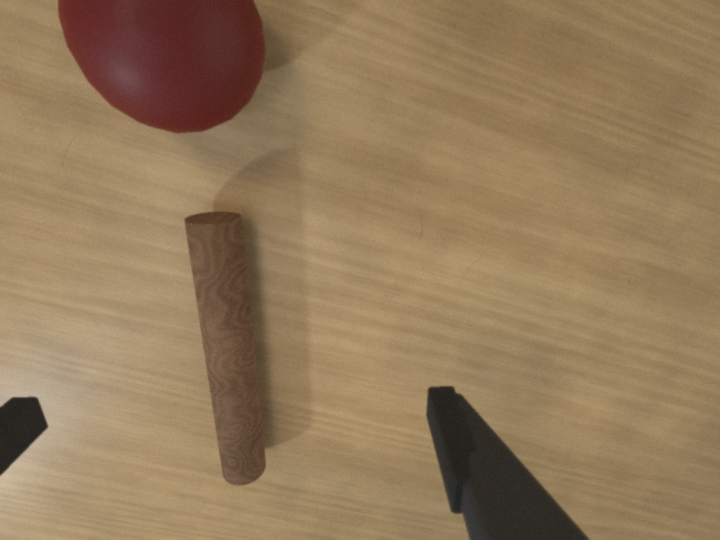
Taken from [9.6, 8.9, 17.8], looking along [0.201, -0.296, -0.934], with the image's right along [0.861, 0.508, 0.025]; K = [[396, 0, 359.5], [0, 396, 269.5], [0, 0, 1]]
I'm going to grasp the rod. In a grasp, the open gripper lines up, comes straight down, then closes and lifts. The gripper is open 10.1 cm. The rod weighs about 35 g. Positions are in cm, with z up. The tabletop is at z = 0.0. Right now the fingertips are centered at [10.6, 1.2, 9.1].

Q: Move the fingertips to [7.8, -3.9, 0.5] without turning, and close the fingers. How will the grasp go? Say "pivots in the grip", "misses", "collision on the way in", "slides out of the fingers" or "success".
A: success

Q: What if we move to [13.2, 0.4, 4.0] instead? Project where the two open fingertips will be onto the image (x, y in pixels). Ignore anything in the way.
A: [195, 361] and [445, 355]

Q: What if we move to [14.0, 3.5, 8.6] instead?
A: [208, 386] and [568, 377]

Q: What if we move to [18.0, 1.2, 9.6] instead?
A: [292, 523] and [636, 512]

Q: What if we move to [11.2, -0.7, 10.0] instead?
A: [24, 491] and [410, 479]

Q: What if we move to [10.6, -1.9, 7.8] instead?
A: [50, 449] and [366, 440]

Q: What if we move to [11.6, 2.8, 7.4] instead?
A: [134, 344] and [474, 336]

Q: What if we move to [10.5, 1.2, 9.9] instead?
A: [15, 430] and [426, 418]
